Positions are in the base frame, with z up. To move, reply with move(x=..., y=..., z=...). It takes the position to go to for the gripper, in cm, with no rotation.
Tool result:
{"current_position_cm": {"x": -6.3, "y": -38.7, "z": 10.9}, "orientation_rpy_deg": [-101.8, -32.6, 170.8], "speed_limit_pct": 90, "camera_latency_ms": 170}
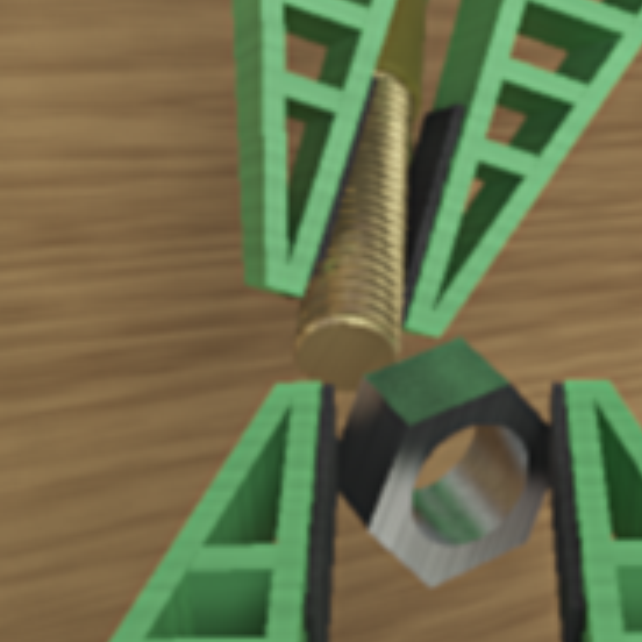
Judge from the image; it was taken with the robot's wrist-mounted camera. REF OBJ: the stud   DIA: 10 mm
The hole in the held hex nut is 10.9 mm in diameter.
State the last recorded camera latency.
170 ms
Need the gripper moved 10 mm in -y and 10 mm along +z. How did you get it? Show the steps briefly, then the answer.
Now at {"x": -6.3, "y": -38.7, "z": 10.9}
Move by {"x": 0.0, "y": -1.0, "z": 1.0}
x: -6.3 + 0.0 = -6.3
y: -38.7 - 1.0 = -39.7
z: 10.9 + 1.0 = 11.9
Answer: move(x=-6.3, y=-39.7, z=11.9)
